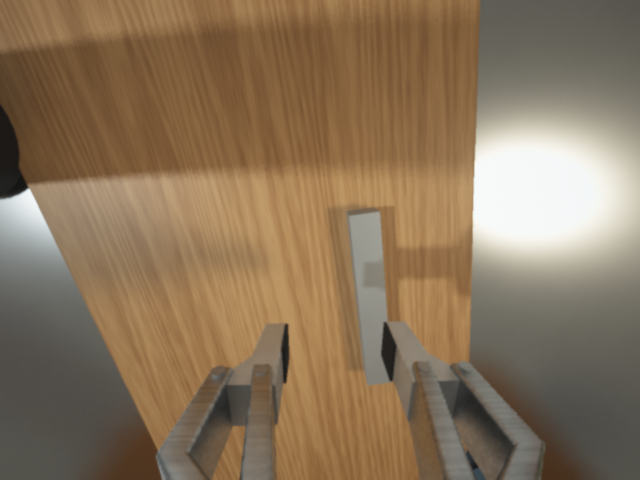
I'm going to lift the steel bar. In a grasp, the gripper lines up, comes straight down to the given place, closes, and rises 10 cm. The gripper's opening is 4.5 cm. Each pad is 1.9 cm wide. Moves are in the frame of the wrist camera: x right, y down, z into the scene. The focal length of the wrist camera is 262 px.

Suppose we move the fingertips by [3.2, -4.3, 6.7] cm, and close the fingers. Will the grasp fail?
No

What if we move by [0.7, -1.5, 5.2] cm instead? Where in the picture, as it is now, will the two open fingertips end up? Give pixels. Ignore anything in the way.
[308, 288] and [373, 287]

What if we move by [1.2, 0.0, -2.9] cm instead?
[312, 369] and [432, 367]

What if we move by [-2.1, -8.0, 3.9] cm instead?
[263, 190] and [334, 189]

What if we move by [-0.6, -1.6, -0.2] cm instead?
[276, 308] and [371, 306]

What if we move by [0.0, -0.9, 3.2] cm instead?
[295, 304] and [369, 303]

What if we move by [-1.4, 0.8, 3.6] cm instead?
[273, 330] and [345, 328]

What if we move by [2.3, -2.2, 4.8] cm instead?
[331, 279] and [398, 278]

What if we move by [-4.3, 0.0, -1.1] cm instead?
[187, 349] and [290, 347]
